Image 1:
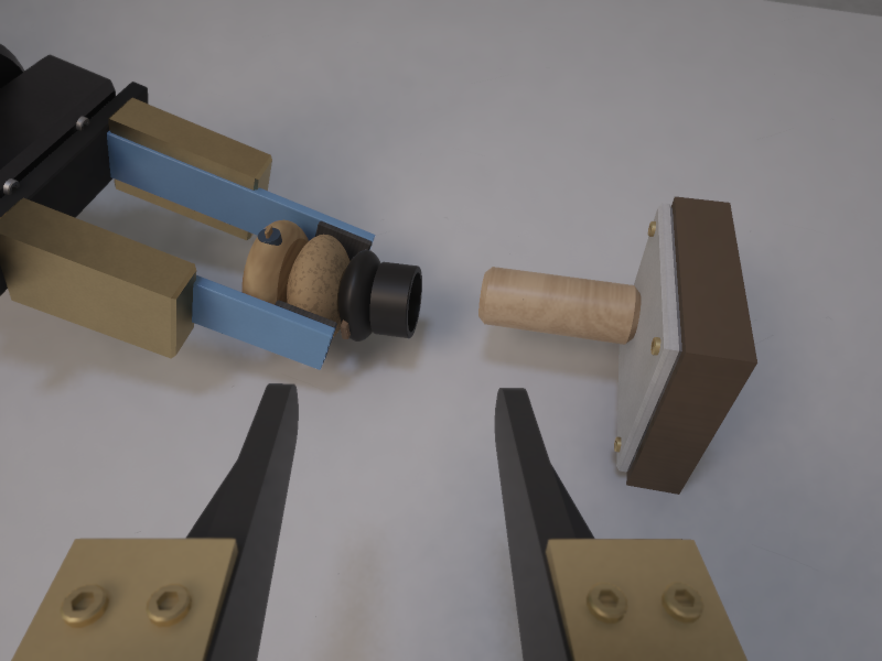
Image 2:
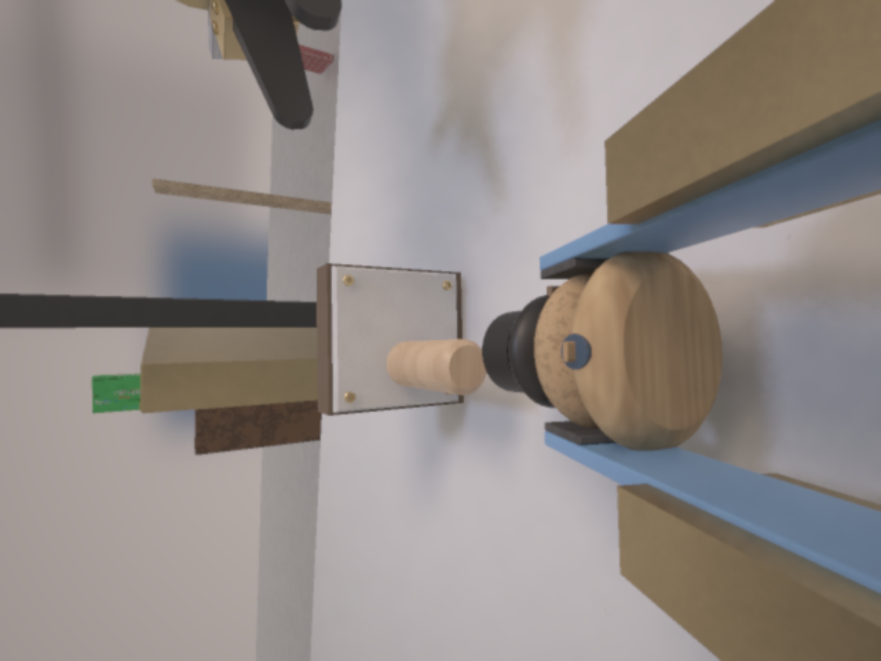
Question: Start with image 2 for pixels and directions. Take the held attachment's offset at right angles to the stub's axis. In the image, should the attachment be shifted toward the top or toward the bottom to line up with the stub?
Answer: Toward the bottom
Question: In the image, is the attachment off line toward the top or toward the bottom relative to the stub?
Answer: Toward the top
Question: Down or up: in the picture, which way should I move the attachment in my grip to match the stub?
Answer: down
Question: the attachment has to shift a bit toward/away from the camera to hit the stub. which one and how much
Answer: toward, 2.3 mm
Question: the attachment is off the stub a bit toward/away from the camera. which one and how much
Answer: away, 2.3 mm
